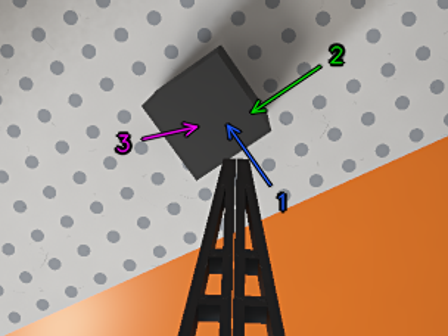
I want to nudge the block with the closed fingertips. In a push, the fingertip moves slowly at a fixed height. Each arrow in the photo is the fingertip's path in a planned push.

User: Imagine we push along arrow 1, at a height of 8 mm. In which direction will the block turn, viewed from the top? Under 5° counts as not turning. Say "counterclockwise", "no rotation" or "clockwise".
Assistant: no rotation
